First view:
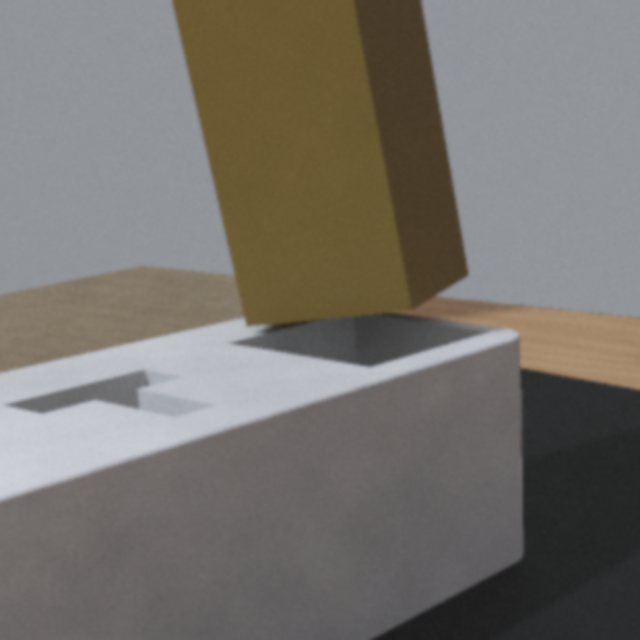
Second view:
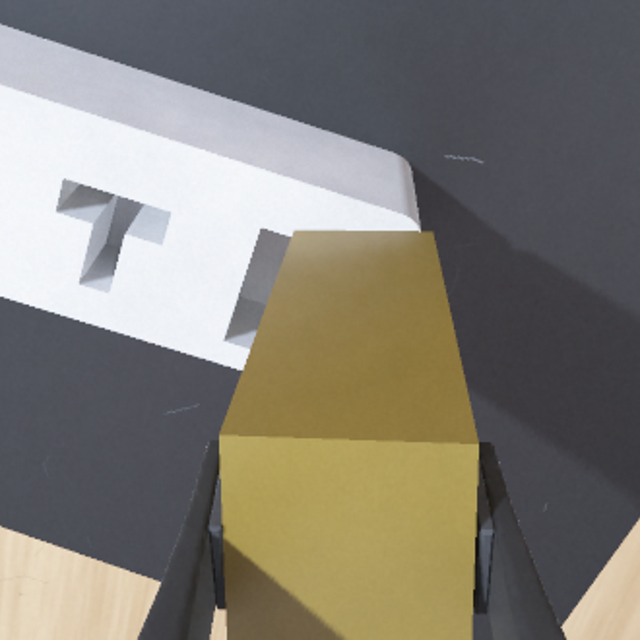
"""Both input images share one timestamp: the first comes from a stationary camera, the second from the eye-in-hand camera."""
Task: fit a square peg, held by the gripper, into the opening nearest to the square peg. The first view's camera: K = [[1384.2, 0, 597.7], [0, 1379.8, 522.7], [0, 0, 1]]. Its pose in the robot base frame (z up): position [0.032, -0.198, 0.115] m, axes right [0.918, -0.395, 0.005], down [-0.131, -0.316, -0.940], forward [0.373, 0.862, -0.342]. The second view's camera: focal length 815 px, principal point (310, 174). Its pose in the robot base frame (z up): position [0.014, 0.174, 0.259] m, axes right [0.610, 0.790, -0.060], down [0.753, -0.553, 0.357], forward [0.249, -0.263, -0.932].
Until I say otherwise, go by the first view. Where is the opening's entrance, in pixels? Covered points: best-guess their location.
(361, 337)
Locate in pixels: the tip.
(362, 300)
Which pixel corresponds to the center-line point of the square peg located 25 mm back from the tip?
(339, 187)
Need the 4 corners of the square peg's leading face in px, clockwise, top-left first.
(246, 327), (319, 291), (469, 275), (412, 310)
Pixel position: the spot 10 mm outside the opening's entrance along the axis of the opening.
(358, 291)
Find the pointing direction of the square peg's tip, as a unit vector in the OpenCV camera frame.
[0.14, 0.93, 0.33]
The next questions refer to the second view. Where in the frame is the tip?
(362, 295)
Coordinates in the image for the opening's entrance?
(306, 306)
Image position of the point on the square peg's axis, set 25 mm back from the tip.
(360, 331)
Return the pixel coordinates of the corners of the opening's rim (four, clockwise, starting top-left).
(260, 227), (393, 269), (348, 379), (223, 341)
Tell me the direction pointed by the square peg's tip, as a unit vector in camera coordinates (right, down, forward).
[0.08, -0.22, 0.97]
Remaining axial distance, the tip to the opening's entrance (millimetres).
5 mm
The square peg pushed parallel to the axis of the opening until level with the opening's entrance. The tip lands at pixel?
(362, 287)
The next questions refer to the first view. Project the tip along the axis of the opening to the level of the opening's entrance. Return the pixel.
(363, 320)
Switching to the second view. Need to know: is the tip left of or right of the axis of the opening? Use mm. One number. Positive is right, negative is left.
16
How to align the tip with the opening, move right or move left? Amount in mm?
16 mm left
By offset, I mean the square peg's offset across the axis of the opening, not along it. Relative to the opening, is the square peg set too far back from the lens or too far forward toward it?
Too far forward toward the lens, 7 mm.
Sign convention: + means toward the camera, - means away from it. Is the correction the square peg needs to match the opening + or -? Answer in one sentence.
The correction is -.
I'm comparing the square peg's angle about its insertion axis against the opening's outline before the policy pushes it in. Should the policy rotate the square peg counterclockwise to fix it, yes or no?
No.
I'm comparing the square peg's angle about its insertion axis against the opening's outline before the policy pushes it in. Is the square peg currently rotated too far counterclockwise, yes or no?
Yes.
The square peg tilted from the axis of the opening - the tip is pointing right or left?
Right
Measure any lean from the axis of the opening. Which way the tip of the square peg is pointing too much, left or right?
It points too much to the right.
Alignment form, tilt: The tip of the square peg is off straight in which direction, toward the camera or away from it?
The tip is off straight by 8° away from the camera.
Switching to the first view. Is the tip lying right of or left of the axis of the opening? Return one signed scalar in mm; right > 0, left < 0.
1
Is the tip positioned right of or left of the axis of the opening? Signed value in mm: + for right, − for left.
1
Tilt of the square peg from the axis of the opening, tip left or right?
Right
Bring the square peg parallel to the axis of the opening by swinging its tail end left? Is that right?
No
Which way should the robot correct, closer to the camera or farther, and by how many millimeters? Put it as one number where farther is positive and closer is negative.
-18 mm
